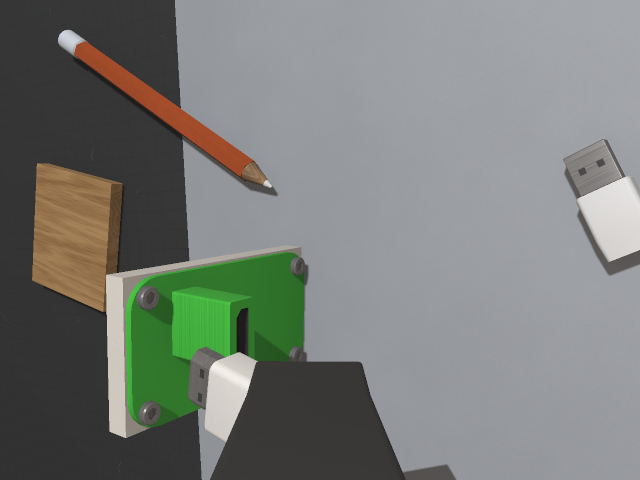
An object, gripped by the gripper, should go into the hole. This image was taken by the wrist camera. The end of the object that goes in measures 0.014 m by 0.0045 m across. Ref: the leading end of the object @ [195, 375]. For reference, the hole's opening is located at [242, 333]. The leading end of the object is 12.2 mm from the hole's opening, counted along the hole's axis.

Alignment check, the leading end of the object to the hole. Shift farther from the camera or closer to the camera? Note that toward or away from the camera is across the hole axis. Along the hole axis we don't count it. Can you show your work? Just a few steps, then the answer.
Tip at [195, 375], hole at [242, 333]
Gap along the axis ≈ 12.2 mm
Pushed straight in, it lands at [160, 365]
Its miss has a component of 69.9 px closer to the camera
Scale that way ≈ 2.57 px/mm
Offset = 69.9 / 2.57 = 27.2 mm
So: farther
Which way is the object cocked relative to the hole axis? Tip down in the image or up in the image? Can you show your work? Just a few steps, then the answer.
Tip at [195, 375]
10 mm back along its center line: [225, 392]
If it were straight, that would be at [227, 384]
The difference has a component of 8.0 px down in the image
At about 4.52 px/mm, that's 8.0 / 4.52 = 1.8 mm
Its back end leans asin(1.8 / 10) = 10° that way, so its tip points up in the image
So: up
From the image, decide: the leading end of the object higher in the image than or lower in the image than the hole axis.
lower
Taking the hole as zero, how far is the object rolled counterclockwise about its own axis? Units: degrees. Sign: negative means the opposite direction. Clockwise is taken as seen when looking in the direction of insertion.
3
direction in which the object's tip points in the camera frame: [-0.78, -0.26, 0.57]
